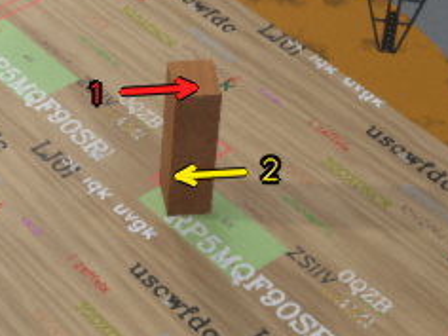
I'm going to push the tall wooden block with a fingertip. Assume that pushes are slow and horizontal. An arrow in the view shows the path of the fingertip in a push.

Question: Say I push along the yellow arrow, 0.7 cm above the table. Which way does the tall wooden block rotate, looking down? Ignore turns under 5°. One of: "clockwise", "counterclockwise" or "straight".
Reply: counterclockwise
